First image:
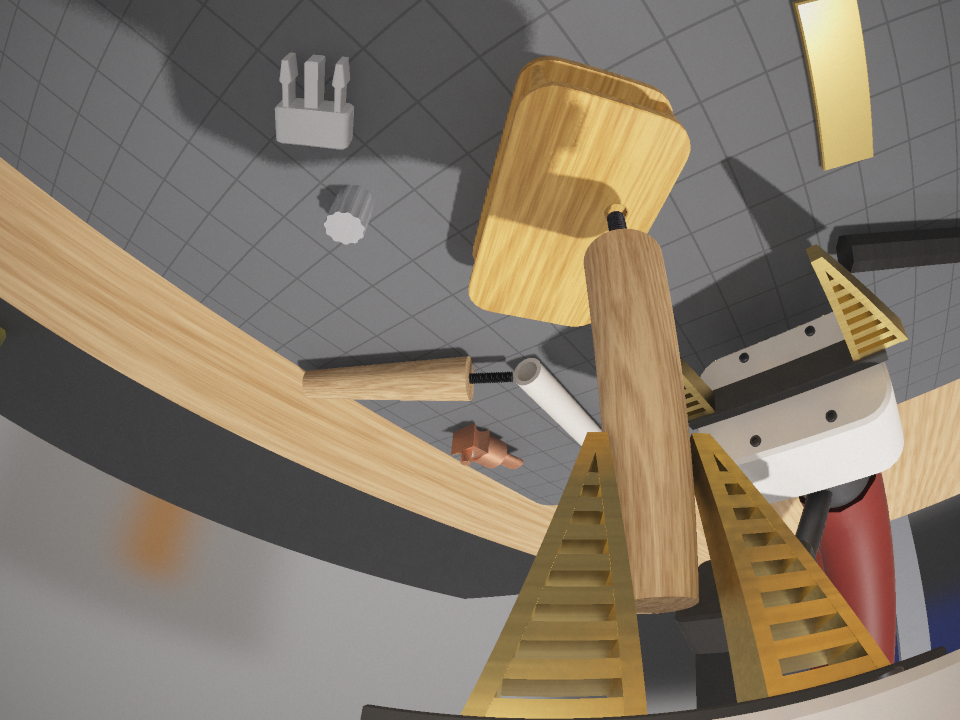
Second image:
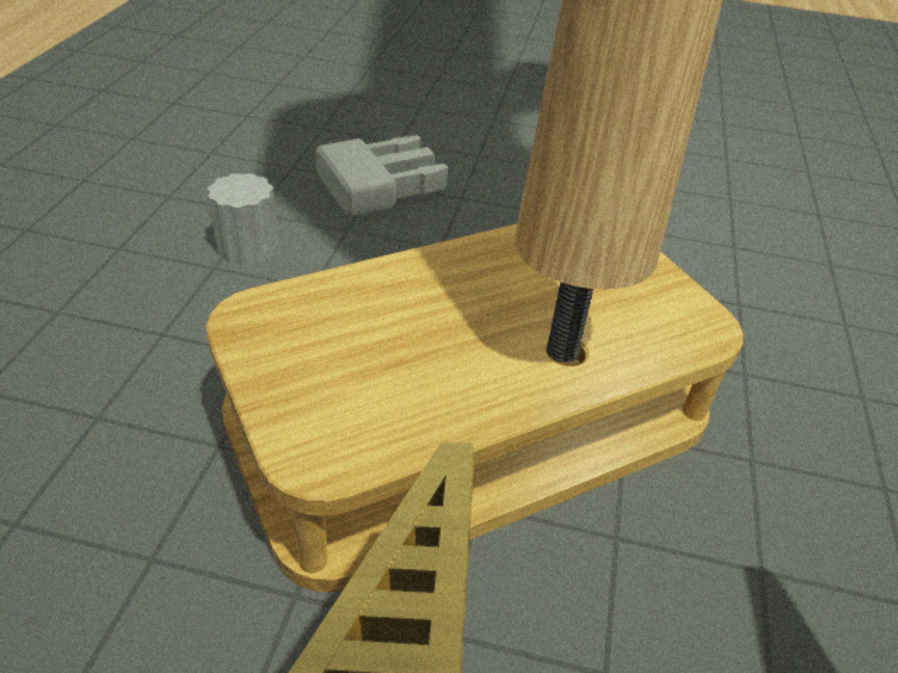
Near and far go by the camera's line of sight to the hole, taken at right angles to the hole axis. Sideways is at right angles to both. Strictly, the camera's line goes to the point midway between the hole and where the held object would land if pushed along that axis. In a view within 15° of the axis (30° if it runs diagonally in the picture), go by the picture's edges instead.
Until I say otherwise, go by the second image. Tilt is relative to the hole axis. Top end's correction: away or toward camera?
toward

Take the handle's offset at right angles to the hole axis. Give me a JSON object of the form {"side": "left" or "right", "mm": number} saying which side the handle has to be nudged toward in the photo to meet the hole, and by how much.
{"side": "right", "mm": 0.9}

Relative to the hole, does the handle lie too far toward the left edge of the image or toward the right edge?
It lies too far toward the left edge.

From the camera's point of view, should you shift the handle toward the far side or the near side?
The far side

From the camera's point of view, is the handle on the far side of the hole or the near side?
The near side

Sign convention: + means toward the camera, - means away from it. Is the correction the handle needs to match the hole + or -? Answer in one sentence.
The correction is -.
